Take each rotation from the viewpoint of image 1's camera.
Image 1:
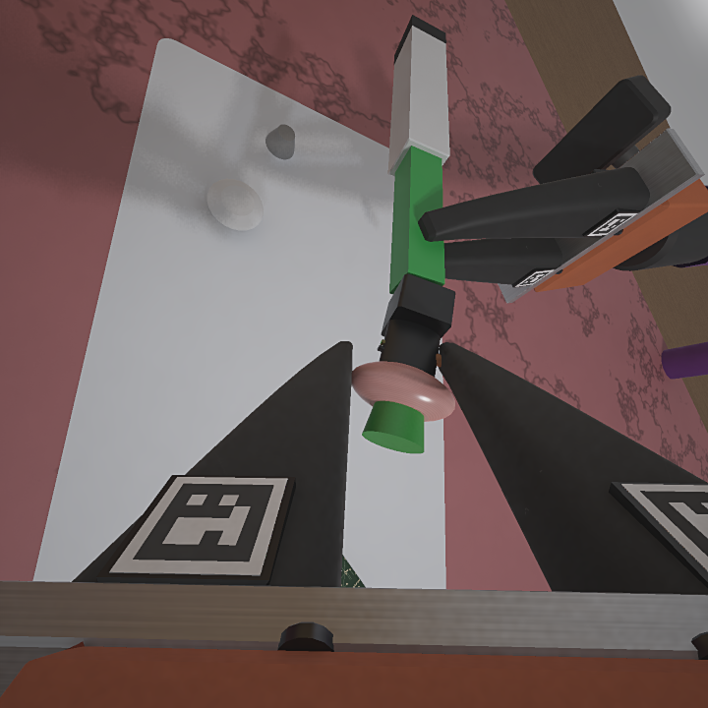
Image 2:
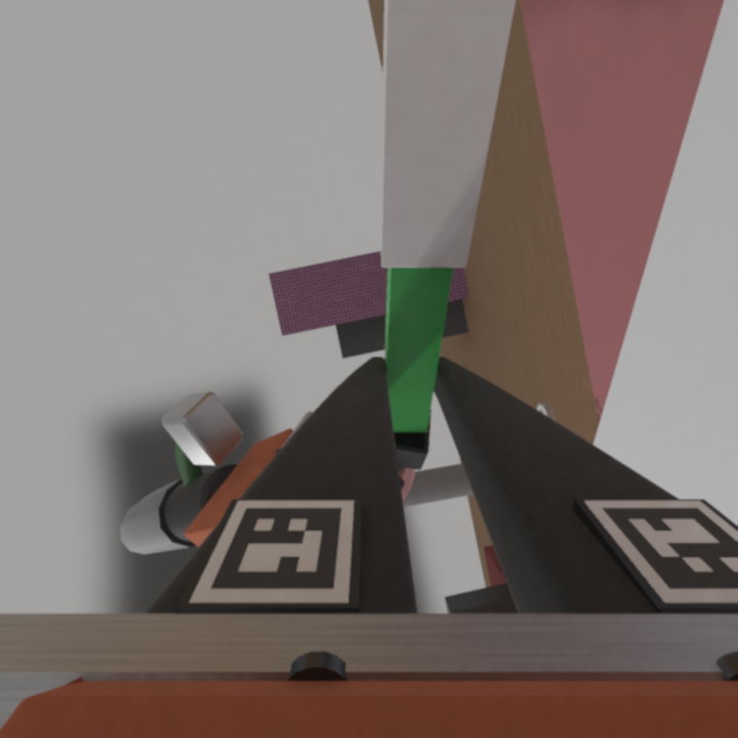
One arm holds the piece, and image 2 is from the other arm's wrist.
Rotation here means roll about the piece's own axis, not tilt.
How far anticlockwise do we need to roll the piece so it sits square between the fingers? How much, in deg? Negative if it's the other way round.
15
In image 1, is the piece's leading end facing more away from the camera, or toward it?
away
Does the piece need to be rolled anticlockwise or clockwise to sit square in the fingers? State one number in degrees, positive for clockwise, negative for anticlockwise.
-15
